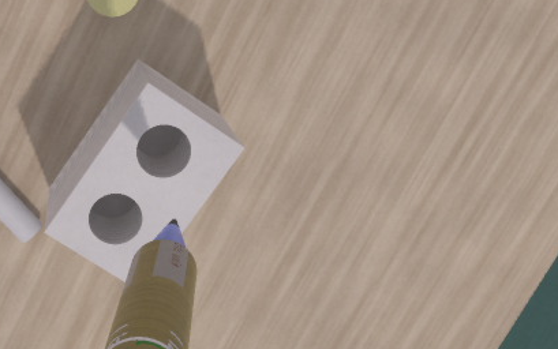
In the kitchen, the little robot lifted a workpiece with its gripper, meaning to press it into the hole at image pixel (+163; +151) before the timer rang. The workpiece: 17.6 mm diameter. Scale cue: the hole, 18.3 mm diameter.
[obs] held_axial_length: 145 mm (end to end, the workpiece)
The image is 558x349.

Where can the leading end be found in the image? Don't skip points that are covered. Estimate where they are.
[174, 221]
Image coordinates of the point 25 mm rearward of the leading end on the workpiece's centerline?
[168, 249]
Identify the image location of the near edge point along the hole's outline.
[155, 126]
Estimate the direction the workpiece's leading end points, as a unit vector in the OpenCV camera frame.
[0.12, -0.27, 0.96]
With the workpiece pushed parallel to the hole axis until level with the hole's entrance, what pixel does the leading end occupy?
[166, 197]
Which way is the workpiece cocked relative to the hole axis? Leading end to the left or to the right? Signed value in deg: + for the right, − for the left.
9
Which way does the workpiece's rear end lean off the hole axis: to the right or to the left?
Left
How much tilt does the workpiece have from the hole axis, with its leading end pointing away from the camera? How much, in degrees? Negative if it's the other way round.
4
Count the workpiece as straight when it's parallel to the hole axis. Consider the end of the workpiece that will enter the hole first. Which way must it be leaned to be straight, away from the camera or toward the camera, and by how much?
Toward the camera, 4°
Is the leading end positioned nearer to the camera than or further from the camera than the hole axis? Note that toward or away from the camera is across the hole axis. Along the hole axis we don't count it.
Further
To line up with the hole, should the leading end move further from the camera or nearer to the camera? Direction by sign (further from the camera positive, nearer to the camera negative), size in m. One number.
-0.016
